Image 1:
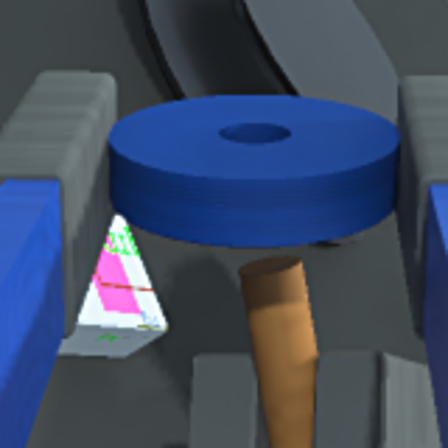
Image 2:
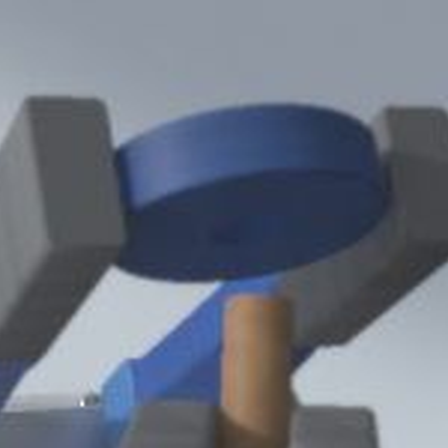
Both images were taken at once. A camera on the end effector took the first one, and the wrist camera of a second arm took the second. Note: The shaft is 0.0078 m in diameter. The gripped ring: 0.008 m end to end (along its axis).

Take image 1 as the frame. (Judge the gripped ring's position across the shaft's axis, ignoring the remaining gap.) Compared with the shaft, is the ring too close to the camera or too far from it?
Too close
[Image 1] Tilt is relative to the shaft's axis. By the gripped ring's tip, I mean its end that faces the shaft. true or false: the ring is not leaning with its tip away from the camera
false
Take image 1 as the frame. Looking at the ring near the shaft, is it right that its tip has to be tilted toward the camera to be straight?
Yes
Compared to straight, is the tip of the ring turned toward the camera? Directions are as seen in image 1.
No
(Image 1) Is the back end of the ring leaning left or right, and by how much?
Right, 9°
